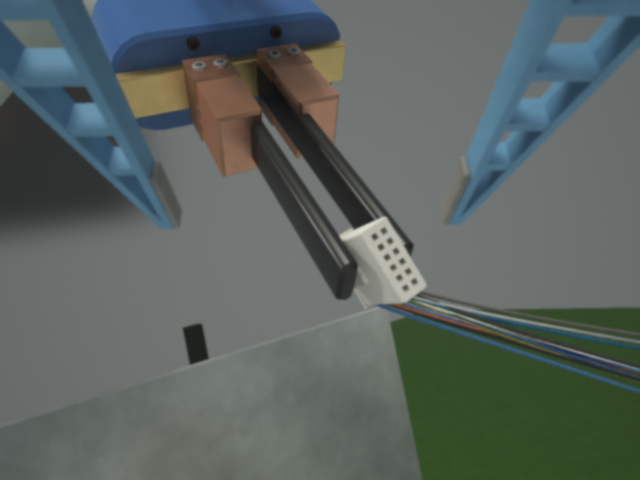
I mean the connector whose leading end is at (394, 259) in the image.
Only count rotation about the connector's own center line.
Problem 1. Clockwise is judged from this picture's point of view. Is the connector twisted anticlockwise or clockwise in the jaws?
Anticlockwise
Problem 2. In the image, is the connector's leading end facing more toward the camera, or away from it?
Toward
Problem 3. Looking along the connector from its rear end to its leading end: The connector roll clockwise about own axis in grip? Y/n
Yes
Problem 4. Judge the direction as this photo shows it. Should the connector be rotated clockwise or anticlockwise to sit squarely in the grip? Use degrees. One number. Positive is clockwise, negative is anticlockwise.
13.8
